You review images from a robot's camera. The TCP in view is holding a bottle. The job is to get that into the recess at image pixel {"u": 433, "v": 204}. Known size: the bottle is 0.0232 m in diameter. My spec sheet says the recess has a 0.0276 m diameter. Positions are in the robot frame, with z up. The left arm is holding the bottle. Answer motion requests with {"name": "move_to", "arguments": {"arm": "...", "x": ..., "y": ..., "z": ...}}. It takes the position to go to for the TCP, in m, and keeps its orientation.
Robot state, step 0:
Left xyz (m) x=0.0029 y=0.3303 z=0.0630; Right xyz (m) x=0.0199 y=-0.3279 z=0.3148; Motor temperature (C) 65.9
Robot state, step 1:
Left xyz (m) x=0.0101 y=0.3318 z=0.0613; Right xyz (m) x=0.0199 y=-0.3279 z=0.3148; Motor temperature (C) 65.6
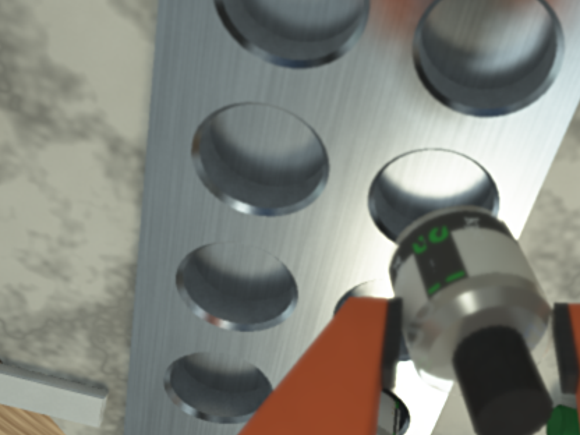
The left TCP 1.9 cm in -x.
{"name": "move_to", "arguments": {"arm": "left", "x": -0.0089, "y": 0.3318, "z": 0.0613}}

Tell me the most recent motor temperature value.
65.6 C
